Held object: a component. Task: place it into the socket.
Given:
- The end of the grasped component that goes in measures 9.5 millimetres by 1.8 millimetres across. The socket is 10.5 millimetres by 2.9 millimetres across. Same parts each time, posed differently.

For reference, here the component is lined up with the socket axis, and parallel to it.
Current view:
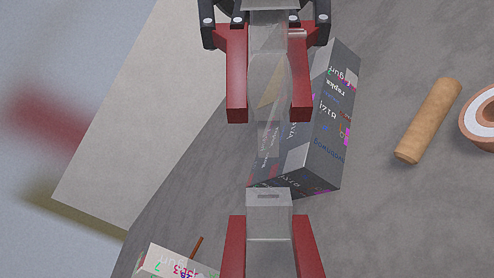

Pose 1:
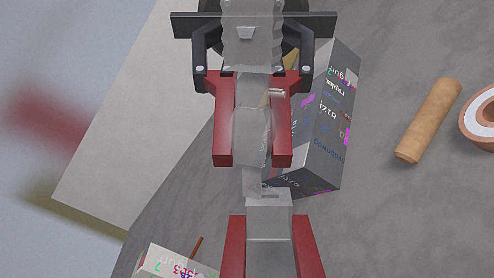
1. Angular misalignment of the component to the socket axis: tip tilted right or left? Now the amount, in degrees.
left, 1°

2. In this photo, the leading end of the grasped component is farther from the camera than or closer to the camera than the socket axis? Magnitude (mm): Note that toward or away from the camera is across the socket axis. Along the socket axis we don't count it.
closer, 0.9 mm

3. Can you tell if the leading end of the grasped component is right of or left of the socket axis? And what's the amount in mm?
left, 8.0 mm

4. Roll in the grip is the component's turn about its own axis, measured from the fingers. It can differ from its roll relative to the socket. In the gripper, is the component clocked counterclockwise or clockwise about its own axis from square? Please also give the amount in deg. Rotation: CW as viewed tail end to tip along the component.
clockwise, 20°

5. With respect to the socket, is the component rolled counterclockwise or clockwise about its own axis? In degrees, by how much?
clockwise, 20°
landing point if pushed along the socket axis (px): [251, 197]

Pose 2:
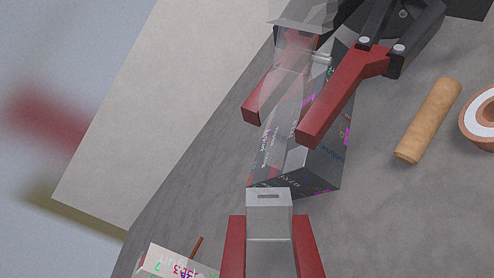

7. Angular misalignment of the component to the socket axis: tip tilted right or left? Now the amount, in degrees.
left, 8°

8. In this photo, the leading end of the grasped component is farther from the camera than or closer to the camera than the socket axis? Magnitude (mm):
closer, 0.1 mm

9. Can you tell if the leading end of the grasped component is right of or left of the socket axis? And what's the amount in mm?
right, 2.1 mm

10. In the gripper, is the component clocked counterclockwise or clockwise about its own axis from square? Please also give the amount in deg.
counterclockwise, 4°

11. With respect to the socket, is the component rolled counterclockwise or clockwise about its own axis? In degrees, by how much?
clockwise, 29°
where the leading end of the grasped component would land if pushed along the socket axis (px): [272, 196]

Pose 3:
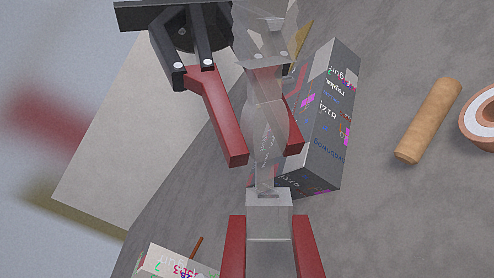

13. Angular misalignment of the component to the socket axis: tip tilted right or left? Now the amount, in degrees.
0°

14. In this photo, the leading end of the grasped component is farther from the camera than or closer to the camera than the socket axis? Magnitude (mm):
farther, 0.7 mm

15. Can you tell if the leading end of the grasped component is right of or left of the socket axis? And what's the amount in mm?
left, 1.8 mm

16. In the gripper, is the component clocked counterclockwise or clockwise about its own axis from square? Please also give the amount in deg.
counterclockwise, 8°

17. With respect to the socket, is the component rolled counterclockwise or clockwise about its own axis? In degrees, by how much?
counterclockwise, 28°
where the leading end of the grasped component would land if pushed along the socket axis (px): [264, 195]

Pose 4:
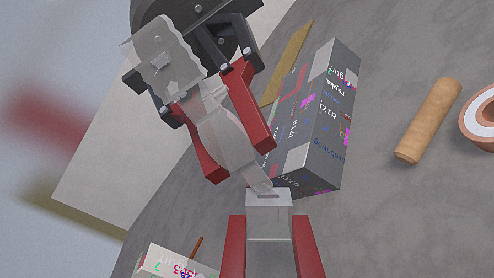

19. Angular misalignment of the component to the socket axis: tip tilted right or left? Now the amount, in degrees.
right, 32°

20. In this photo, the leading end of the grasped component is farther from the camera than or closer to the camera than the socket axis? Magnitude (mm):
farther, 1.7 mm

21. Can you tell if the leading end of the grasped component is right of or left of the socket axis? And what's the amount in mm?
left, 1.3 mm

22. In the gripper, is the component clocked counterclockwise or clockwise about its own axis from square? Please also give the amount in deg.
0°

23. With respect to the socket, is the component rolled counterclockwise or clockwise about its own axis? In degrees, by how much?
counterclockwise, 7°
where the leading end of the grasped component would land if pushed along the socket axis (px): [265, 194]

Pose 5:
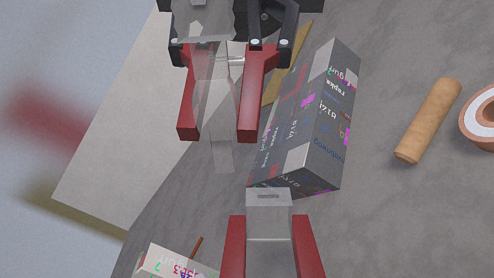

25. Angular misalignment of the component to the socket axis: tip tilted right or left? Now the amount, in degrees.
right, 2°

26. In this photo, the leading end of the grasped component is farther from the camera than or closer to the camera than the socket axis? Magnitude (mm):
farther, 3.6 mm

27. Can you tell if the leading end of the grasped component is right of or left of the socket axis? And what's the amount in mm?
left, 20.6 mm

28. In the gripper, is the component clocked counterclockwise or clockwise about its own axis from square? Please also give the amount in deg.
0°

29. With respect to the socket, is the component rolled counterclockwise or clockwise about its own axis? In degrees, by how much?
clockwise, 3°
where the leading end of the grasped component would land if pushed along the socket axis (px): [226, 193]

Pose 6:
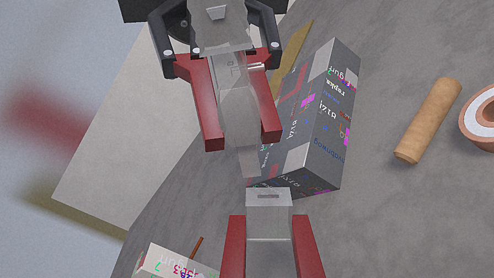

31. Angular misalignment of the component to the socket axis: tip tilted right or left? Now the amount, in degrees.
right, 8°

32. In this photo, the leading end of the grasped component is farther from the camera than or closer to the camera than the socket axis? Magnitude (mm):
farther, 5.5 mm

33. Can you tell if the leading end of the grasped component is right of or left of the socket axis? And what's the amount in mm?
left, 7.8 mm

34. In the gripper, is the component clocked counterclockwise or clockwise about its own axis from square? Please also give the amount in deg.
clockwise, 15°

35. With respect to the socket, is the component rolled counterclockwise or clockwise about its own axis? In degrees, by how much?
0°
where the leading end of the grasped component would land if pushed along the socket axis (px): [252, 189]

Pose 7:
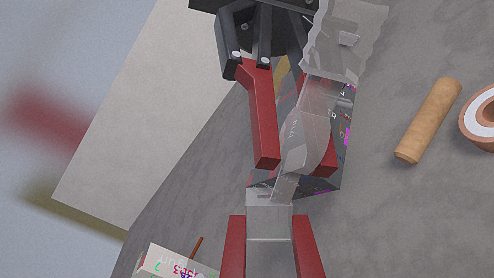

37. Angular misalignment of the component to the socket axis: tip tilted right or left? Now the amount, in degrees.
left, 16°

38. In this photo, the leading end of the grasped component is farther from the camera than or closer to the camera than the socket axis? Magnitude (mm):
closer, 5.7 mm

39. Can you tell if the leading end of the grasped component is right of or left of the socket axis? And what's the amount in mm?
right, 5.4 mm

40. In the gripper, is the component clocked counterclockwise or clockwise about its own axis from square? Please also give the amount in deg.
clockwise, 9°

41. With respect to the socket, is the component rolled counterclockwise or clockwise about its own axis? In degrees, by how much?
counterclockwise, 1°
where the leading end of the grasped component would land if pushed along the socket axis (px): [279, 204]
